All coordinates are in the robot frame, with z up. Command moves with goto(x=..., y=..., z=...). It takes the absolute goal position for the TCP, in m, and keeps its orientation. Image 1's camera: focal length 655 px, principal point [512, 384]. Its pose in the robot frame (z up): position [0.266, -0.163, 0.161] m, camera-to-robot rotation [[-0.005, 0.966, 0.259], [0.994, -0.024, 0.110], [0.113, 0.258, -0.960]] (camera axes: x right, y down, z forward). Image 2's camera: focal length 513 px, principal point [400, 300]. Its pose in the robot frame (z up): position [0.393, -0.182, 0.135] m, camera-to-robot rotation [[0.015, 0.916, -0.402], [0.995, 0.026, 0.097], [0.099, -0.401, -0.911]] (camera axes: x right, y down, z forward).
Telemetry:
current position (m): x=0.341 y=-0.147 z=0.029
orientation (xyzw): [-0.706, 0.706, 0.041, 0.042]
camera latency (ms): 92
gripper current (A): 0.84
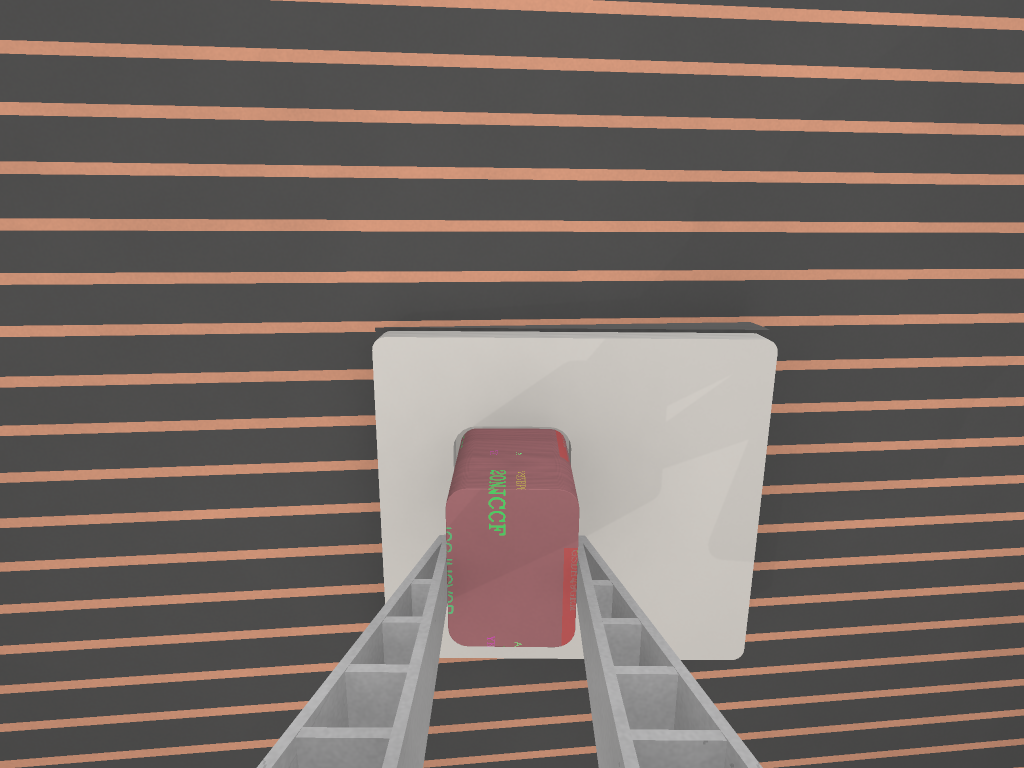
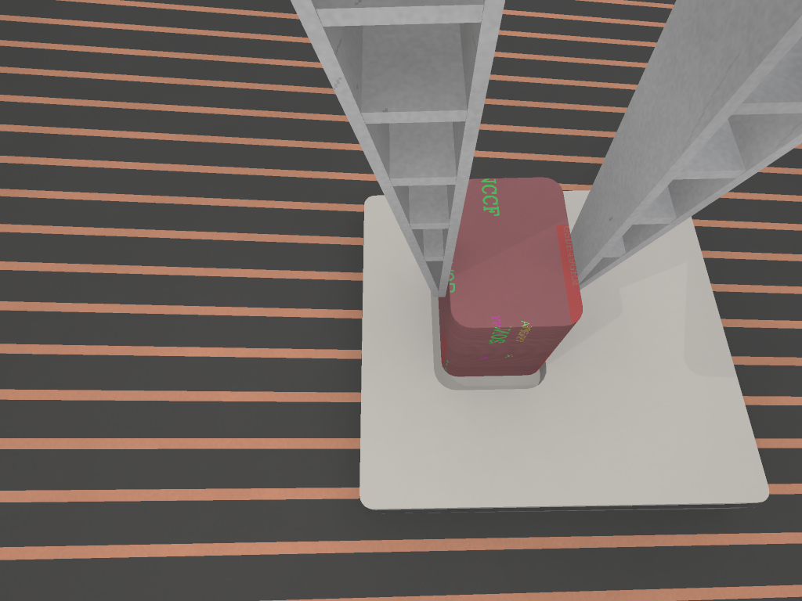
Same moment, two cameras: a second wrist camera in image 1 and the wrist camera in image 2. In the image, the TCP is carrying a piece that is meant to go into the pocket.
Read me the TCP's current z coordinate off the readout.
0.029 m
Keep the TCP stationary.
goto(x=0.341, y=-0.147, z=0.029)
